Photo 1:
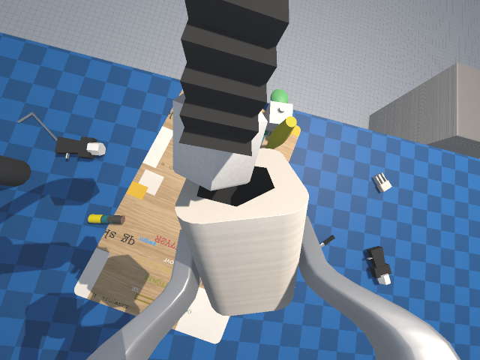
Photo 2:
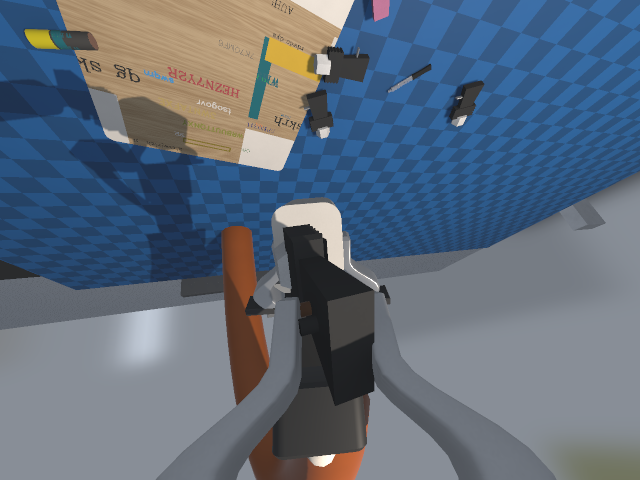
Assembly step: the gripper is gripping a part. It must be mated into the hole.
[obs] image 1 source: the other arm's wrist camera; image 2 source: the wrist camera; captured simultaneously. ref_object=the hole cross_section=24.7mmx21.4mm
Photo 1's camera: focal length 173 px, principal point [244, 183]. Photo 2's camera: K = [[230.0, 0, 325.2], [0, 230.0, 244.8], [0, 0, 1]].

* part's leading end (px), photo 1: [214, 168]
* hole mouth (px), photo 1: [235, 180]
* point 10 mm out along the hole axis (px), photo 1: [231, 149]
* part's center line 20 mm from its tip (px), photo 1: [225, 91]
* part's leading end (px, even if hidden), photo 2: [294, 256]
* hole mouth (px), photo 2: [306, 252]
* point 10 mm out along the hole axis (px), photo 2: [305, 258]
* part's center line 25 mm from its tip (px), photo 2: [307, 276]
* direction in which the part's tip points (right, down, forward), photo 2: [-0.32, -0.27, 0.91]
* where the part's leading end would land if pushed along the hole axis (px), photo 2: [295, 253]
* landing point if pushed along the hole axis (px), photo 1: [216, 182]
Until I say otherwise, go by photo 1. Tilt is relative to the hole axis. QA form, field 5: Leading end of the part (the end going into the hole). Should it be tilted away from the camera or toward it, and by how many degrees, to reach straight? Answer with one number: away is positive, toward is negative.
-5°
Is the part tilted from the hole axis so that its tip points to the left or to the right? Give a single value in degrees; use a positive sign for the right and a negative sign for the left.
-17
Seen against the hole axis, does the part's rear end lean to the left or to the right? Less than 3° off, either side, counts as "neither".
right
